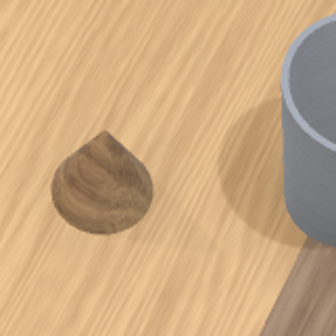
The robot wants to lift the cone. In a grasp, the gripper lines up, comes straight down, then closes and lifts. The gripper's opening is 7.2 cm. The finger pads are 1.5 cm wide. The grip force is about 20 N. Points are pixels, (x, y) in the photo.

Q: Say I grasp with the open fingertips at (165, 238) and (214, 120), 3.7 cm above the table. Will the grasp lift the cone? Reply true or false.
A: false
